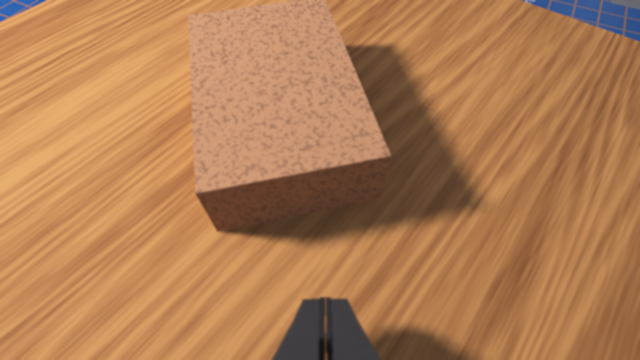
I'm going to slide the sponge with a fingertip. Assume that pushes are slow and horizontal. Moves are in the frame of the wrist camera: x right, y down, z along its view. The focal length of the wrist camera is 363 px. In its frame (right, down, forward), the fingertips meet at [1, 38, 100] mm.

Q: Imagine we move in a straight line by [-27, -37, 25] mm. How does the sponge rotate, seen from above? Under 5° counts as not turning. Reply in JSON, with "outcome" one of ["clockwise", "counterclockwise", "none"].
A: {"outcome": "clockwise"}
